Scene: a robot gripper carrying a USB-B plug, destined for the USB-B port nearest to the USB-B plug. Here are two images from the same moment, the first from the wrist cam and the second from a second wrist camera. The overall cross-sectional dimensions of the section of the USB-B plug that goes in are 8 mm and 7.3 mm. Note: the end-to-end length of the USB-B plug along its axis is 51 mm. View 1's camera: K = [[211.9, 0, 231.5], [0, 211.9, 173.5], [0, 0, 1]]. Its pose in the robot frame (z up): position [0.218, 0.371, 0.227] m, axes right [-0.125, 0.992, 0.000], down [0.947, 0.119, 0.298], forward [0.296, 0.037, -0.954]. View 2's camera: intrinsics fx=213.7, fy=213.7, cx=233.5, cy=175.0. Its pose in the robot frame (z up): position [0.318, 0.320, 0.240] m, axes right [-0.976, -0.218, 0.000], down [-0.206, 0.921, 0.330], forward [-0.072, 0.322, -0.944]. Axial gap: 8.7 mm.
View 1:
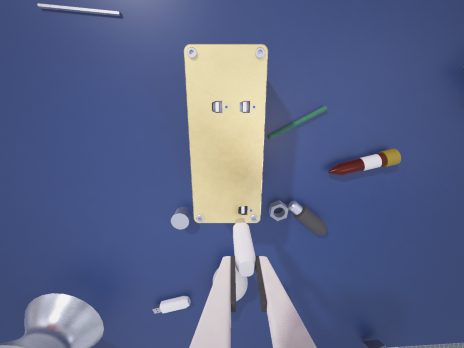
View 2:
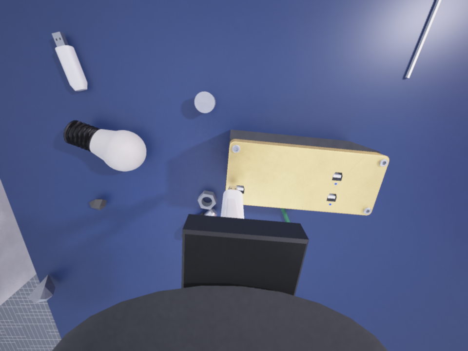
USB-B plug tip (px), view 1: [239, 222]
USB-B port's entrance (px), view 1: [242, 210]
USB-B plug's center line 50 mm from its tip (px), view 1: [246, 268]
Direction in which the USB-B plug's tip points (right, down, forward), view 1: [-0.04, -0.30, 0.95]
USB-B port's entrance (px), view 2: [239, 189]
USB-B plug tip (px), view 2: [232, 189]
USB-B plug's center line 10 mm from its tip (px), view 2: [232, 195]
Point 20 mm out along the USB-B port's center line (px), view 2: [240, 199]
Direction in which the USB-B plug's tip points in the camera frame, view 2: [0.00, -0.37, 0.93]
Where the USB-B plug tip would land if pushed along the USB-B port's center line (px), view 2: [232, 185]
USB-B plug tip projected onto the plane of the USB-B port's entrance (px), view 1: [239, 217]

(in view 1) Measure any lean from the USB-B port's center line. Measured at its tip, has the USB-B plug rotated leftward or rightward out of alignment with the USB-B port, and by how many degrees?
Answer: Leftward, 2°

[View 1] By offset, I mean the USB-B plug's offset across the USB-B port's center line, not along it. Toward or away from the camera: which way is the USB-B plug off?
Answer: Away from the camera

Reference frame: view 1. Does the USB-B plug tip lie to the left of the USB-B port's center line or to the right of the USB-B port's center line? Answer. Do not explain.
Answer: Left

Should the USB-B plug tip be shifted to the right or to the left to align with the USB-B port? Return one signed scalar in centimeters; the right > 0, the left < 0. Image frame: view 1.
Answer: +0.3

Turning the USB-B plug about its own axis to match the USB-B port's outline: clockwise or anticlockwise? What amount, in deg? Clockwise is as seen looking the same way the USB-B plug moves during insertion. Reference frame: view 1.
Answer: 0°

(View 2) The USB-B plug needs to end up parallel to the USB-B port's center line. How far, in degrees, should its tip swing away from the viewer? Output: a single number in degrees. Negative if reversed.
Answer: +2
